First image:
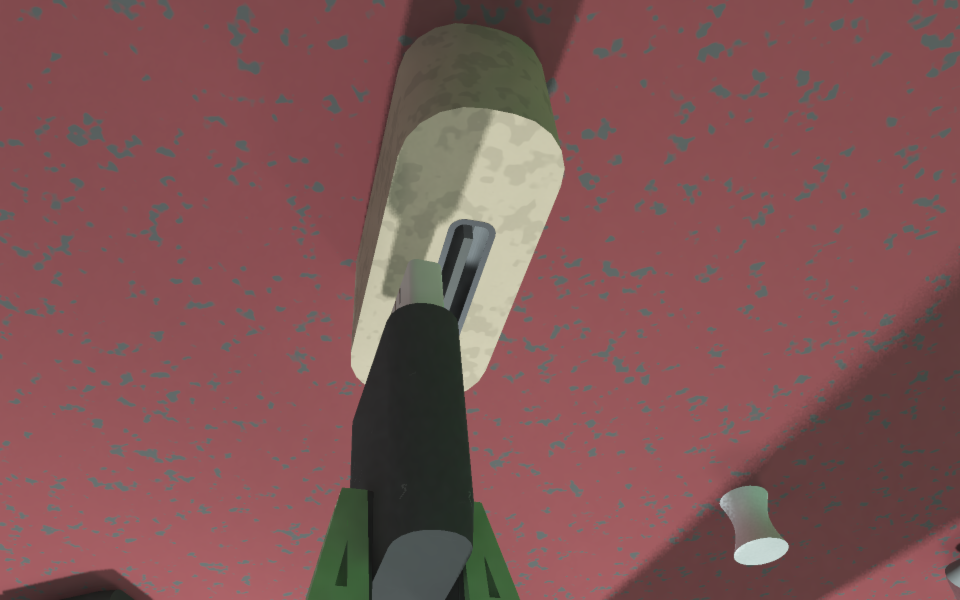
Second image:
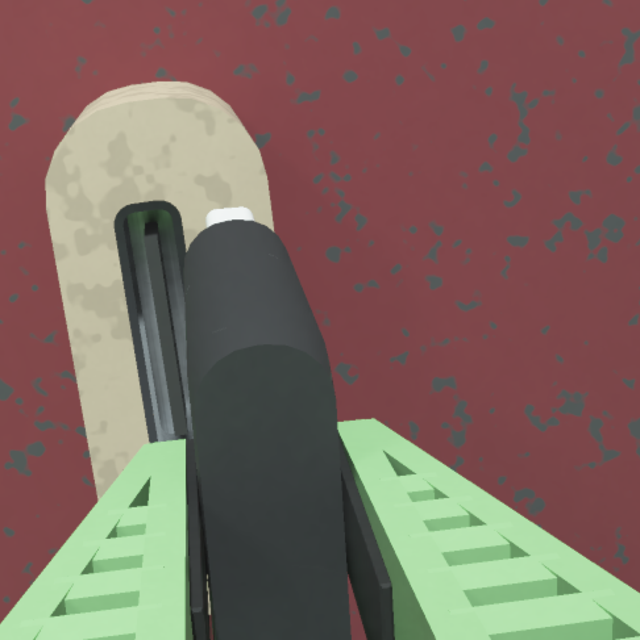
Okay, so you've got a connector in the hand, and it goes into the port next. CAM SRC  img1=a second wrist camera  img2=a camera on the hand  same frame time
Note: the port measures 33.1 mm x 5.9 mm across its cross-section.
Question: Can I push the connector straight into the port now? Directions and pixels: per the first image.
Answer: No. Turn the connector 2.8° counterclockwise, as seen from its rear end. Shift the connector 9 mm right and 1 mm farther from the camera. Then slide it straight in.
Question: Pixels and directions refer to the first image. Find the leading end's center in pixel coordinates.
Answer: (401, 330)
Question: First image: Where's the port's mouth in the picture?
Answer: (450, 295)
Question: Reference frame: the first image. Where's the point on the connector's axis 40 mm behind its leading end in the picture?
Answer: (405, 540)
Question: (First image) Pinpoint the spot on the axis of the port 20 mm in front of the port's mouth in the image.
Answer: (455, 381)
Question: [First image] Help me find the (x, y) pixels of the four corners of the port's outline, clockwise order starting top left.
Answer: (456, 222), (491, 228), (445, 358), (415, 354)
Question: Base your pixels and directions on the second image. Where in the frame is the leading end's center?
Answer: (240, 343)
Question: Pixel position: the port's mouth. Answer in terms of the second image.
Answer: (166, 340)
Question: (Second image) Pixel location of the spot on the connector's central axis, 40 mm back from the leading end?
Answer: (268, 499)
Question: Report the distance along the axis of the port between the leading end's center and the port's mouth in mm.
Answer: 9 mm
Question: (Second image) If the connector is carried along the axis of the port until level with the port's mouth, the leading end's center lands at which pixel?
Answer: (235, 321)
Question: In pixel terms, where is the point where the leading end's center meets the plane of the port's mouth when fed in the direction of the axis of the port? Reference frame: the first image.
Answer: (401, 293)
